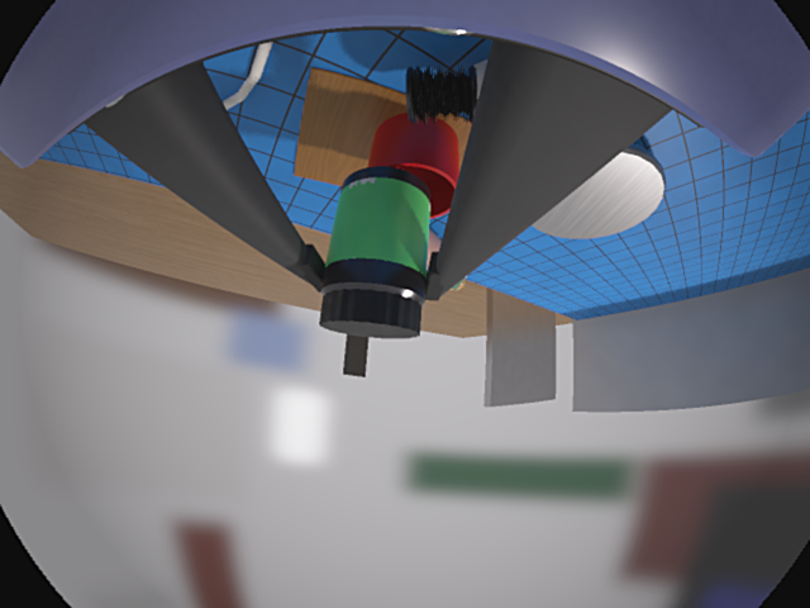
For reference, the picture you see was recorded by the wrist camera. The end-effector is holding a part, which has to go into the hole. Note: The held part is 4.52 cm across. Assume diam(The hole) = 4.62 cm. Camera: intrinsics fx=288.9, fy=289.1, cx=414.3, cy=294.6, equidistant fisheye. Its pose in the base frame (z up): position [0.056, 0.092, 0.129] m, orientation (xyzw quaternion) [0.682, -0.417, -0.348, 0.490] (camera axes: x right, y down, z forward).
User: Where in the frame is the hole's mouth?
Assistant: [411, 195]
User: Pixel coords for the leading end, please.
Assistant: [386, 192]
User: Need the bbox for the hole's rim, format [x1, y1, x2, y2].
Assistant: [367, 166, 455, 218]
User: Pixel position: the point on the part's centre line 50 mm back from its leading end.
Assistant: [374, 285]
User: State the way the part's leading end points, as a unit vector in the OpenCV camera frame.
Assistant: [0.07, -0.96, 0.28]
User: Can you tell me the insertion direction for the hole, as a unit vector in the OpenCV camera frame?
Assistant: [0.07, -0.96, 0.28]
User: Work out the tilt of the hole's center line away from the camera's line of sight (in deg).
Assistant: 54 deg
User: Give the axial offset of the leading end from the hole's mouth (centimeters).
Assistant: 0.14 cm
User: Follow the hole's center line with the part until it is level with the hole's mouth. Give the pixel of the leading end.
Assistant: [386, 190]
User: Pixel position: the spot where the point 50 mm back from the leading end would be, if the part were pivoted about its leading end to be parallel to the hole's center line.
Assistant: [374, 285]
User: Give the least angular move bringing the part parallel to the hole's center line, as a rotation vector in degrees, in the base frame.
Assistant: [0, 0, 0]
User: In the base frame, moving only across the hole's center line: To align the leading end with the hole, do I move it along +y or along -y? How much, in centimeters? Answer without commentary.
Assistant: -y, 1.30 cm
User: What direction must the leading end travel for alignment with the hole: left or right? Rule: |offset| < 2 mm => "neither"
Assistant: Right
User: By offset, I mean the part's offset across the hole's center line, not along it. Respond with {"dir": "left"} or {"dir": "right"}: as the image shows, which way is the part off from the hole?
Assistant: {"dir": "left"}
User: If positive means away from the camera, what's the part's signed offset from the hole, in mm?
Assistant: -2.3 mm
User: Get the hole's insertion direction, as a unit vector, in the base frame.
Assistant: [0.00, 0.00, -1.00]
